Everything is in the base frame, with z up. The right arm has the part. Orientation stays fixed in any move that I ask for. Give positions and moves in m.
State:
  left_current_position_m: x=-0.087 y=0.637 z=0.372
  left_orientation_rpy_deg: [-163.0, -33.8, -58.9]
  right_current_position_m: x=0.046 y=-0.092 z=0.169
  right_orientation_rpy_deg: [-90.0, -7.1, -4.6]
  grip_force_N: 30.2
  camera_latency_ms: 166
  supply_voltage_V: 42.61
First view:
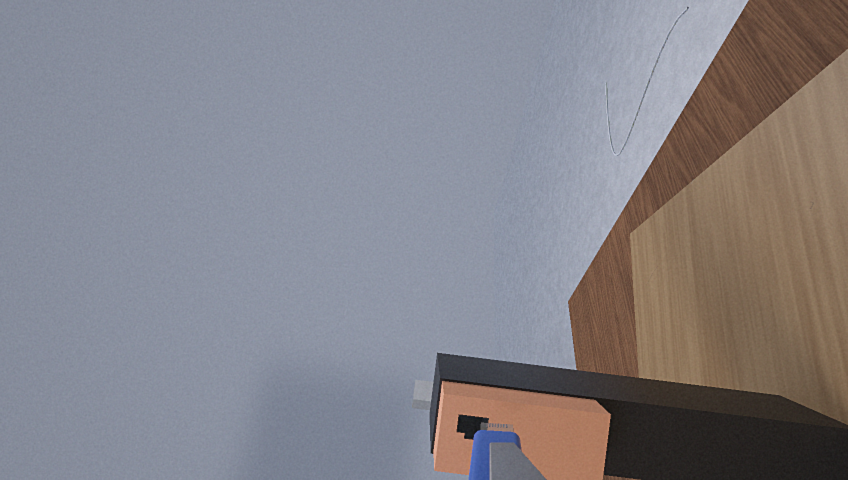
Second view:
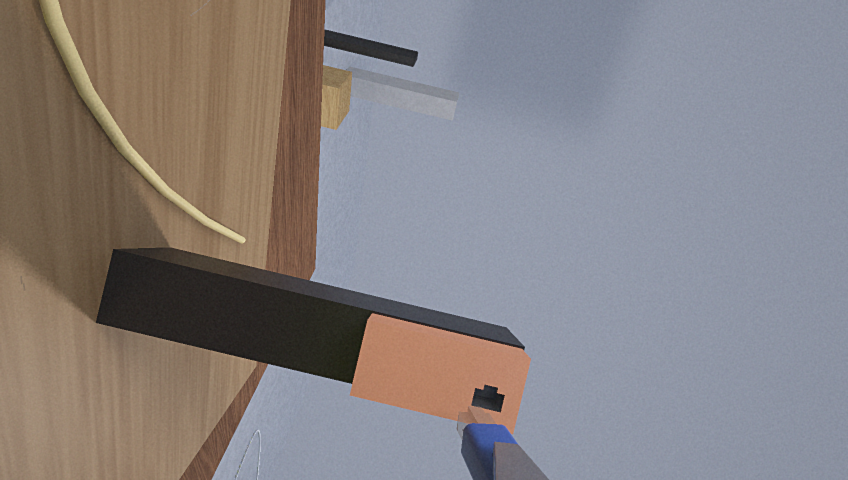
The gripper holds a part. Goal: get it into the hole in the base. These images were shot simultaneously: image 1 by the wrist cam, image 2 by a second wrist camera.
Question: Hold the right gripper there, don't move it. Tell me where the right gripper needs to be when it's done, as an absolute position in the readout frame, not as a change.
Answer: x=0.046 y=-0.092 z=0.169
